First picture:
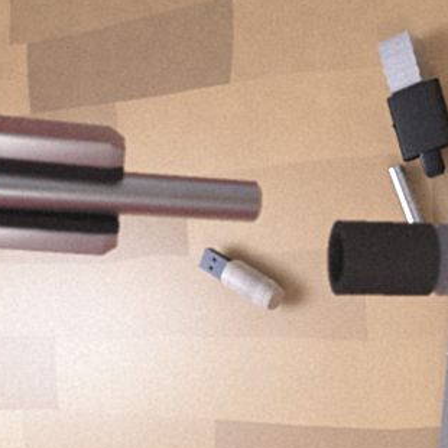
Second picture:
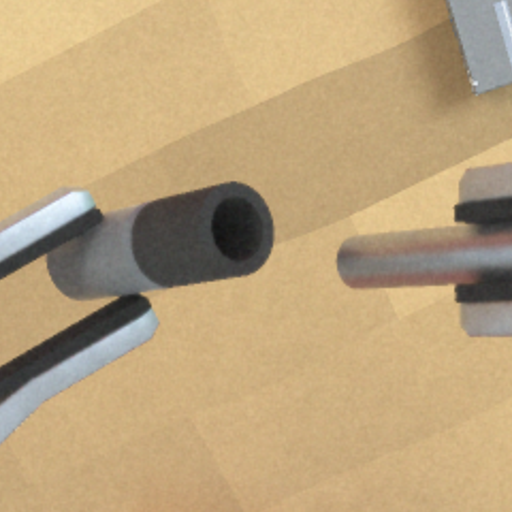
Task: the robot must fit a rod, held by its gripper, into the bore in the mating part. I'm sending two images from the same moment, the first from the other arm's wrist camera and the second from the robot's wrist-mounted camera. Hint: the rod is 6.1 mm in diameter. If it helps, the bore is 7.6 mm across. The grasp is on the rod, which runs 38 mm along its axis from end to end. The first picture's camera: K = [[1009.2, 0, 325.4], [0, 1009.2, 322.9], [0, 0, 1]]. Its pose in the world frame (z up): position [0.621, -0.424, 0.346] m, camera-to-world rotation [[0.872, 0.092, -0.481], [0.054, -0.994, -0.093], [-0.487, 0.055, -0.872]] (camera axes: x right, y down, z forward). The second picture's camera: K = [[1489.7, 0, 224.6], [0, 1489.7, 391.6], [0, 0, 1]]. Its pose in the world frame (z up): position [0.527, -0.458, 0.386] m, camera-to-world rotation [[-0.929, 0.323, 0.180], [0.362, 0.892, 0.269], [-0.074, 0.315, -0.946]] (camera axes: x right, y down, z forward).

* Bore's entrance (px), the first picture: (336, 257)
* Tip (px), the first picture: (257, 202)
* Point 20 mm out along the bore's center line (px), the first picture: (199, 255)
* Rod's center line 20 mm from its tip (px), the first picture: (120, 193)
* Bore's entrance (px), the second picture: (237, 229)
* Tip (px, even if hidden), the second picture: (354, 262)
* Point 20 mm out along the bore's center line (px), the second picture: (354, 205)
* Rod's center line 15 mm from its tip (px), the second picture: (444, 256)
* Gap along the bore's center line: 11 mm
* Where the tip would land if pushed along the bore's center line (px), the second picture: (292, 272)
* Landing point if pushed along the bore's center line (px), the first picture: (329, 204)
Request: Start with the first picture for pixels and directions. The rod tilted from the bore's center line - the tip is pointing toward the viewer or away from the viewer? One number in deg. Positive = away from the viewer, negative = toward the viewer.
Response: 5
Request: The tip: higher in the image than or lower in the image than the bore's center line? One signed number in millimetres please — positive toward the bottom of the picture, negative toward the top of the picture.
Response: -8
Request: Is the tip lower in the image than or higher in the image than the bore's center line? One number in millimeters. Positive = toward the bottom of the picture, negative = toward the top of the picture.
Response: -8
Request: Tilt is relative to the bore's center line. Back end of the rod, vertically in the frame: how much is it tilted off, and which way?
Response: 2°, up
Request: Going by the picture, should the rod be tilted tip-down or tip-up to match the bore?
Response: tip-up
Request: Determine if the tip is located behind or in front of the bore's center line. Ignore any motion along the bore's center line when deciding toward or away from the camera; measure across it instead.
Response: Behind
